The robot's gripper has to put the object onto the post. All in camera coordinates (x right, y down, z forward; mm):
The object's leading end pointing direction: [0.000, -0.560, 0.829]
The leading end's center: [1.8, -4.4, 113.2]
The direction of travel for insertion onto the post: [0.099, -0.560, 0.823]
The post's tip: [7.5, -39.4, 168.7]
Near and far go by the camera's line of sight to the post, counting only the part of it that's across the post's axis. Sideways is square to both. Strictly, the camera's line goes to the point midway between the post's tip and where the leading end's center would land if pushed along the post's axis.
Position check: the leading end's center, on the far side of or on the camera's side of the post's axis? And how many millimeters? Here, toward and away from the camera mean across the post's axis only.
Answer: Camera's side, 2.3 mm

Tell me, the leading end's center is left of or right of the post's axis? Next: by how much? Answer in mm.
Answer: Right, 0.6 mm

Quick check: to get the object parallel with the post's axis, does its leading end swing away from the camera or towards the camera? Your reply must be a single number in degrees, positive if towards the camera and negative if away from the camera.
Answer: 1

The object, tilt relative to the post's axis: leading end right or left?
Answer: Left
